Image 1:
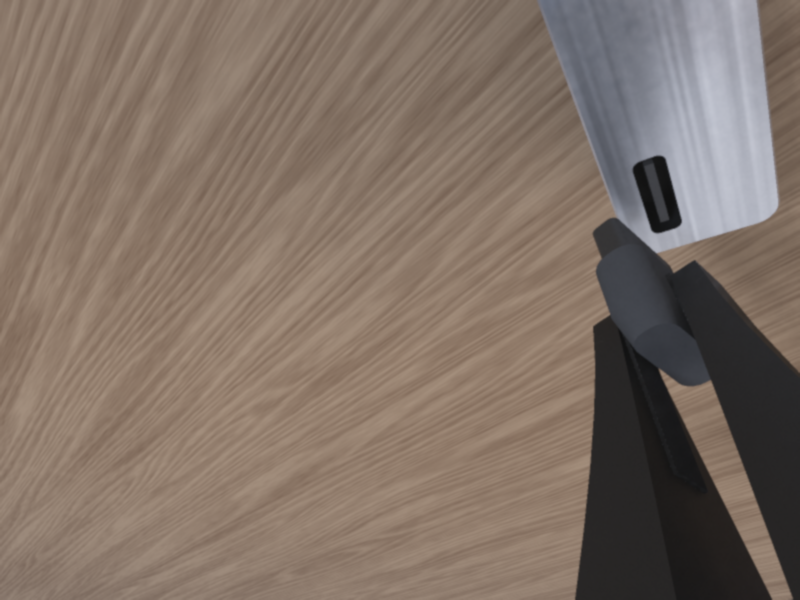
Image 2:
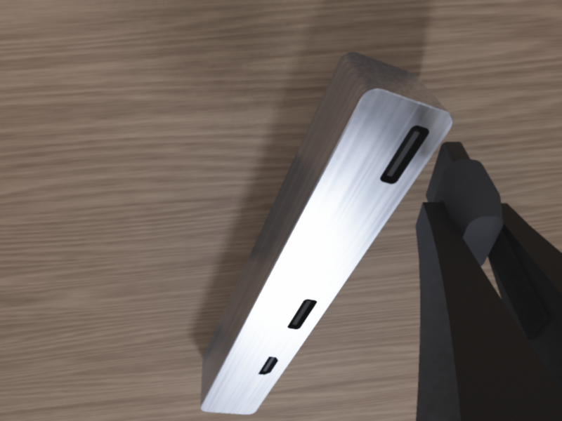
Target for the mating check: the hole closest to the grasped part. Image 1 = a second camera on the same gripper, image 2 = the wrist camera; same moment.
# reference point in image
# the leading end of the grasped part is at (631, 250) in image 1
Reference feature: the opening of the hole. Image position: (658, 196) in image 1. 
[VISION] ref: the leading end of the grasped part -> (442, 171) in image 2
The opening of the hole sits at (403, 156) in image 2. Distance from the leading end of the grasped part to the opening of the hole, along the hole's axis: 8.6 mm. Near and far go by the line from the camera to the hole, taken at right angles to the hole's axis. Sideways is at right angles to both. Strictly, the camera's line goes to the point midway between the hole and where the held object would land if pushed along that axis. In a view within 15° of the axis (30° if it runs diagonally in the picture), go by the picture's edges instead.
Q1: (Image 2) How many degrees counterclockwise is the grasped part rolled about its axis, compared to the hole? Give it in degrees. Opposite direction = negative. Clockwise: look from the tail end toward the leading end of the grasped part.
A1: 21

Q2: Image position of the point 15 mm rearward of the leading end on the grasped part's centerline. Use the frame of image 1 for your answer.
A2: (656, 304)

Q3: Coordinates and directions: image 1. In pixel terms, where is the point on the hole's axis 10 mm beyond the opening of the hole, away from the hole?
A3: (670, 232)

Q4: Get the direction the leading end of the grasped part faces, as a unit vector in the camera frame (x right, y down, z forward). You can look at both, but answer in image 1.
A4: [0.02, -0.67, 0.74]

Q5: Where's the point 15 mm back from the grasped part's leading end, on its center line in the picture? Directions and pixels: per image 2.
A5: (459, 209)

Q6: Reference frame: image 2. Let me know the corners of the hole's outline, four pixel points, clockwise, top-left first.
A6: (413, 123), (431, 129), (394, 185), (378, 180)

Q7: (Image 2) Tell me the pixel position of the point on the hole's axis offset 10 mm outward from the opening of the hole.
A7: (416, 176)

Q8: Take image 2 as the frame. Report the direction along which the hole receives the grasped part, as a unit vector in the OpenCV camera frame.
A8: [-0.10, -0.64, 0.76]

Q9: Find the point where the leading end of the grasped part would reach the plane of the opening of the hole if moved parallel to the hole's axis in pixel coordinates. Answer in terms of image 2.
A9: (430, 153)

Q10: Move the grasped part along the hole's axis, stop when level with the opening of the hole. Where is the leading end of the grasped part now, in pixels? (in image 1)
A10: (623, 220)

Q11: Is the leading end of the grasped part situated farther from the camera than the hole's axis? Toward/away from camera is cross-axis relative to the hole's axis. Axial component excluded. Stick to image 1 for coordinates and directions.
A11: Yes

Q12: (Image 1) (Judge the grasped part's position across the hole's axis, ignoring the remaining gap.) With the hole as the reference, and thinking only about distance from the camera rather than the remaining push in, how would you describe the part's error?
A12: Further from the camera than the target
